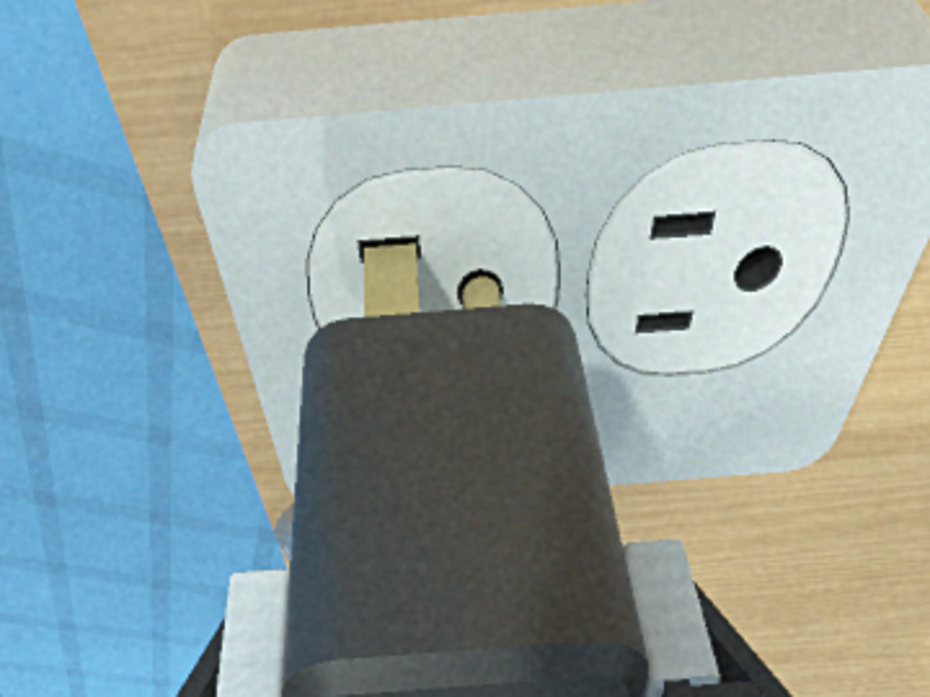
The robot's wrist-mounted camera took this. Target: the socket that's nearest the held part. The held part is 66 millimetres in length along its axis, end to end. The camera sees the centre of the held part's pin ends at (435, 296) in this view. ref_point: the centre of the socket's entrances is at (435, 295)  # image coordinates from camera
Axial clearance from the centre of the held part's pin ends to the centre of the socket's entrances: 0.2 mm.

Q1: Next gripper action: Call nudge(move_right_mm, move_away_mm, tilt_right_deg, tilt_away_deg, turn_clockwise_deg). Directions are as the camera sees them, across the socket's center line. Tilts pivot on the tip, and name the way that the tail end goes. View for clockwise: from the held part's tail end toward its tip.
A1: nudge(-0.1, 0.0, 0, 0, 0)
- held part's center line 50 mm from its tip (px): (458, 601)
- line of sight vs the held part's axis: 32°
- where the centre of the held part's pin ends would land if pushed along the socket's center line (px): (435, 296)
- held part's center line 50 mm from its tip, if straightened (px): (458, 600)
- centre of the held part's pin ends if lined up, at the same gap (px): (435, 296)
